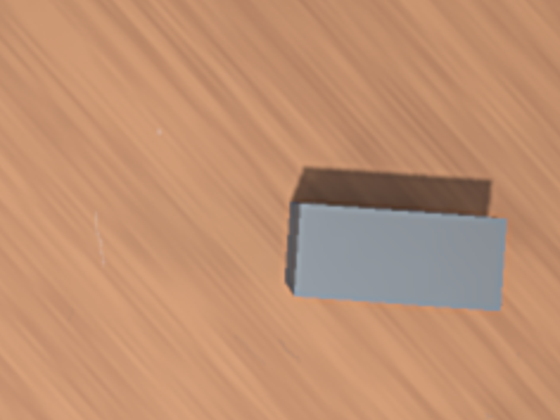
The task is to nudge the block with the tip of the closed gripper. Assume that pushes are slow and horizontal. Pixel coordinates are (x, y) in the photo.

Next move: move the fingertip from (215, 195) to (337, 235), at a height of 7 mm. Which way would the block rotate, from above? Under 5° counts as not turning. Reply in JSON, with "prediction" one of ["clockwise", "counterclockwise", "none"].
{"prediction": "none"}
